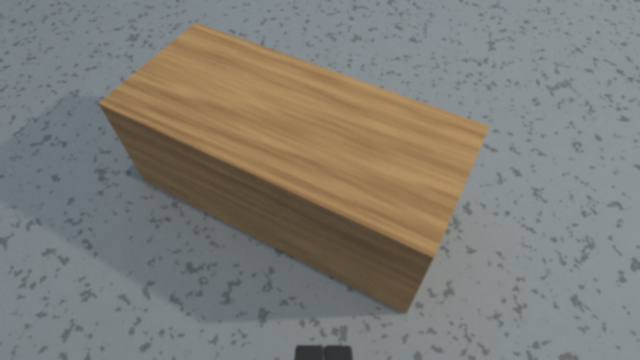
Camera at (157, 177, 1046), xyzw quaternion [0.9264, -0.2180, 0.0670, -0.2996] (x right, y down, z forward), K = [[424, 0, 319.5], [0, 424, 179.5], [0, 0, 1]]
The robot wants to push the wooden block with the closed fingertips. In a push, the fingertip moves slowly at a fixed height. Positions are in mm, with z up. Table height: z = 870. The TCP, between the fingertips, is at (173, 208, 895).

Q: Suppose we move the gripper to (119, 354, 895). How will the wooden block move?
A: It slides along with almost no turn.

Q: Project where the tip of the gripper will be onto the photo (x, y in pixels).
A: (90, 125)

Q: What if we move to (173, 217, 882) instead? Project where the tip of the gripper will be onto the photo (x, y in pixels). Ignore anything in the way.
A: (313, 342)

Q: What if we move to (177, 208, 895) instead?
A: (333, 352)
